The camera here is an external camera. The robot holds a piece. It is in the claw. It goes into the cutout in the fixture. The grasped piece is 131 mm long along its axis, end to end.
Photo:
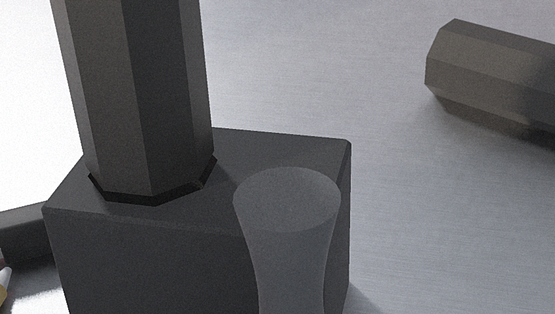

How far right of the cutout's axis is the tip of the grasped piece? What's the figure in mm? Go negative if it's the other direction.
-0.3
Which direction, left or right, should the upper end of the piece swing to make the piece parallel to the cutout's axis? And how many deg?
0 degrees
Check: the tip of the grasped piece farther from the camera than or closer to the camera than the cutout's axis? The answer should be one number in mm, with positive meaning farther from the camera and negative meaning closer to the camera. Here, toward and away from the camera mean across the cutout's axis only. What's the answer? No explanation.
0.1
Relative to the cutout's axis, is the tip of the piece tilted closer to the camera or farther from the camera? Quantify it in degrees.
0 degrees
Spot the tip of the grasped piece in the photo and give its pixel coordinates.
(150, 158)
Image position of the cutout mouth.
(153, 167)
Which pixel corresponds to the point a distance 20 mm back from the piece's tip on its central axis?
(141, 102)
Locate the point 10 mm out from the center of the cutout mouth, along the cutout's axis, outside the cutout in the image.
(148, 141)
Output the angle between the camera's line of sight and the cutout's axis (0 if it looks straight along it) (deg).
56
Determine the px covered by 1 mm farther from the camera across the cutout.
1.8
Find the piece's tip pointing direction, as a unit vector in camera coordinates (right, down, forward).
[0.04, 0.82, 0.57]
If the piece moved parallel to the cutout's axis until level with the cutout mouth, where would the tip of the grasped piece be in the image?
(152, 167)
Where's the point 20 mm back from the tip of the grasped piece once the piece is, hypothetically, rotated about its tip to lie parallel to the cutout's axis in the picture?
(141, 102)
